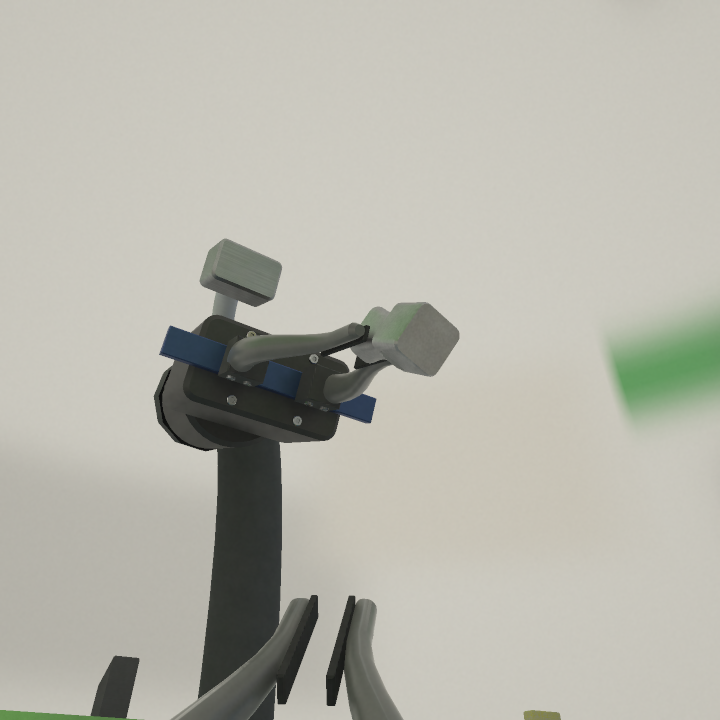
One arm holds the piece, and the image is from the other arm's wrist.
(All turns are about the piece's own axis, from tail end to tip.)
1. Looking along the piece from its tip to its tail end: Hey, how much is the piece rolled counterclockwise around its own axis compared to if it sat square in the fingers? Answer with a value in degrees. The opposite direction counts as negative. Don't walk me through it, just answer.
-16.6

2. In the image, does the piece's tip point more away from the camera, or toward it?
toward
